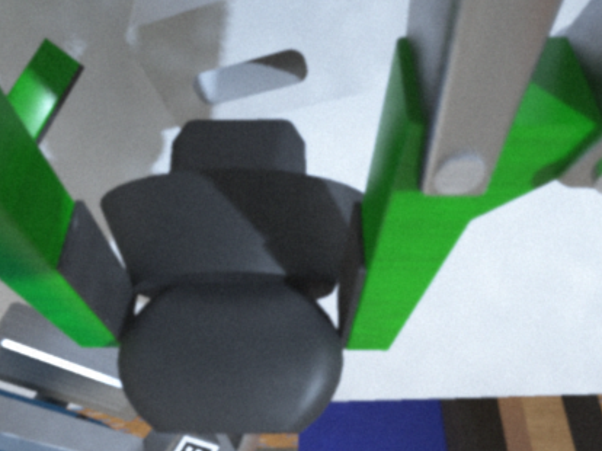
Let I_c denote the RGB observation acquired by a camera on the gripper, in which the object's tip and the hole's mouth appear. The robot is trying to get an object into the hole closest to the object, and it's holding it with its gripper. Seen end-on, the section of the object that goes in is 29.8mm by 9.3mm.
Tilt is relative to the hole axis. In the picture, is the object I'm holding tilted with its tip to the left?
Yes

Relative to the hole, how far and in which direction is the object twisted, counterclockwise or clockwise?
It's twisted 16° clockwise.

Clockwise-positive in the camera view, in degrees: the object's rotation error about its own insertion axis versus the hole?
16°

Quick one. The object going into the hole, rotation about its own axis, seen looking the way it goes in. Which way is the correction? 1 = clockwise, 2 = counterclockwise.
2

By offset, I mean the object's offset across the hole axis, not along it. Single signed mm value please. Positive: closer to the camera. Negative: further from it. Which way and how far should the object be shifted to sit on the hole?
-3

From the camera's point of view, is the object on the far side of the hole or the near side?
The near side

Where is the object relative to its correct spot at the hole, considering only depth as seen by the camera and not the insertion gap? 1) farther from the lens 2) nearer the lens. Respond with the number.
2

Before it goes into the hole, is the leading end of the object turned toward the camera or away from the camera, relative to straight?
toward

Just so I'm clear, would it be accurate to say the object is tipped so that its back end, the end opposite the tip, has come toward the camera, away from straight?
No

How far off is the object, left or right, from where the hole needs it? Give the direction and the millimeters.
1 mm left
